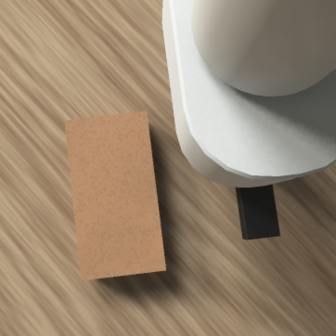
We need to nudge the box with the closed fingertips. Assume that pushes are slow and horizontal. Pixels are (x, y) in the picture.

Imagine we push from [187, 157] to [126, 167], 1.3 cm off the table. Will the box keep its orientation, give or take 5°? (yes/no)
no
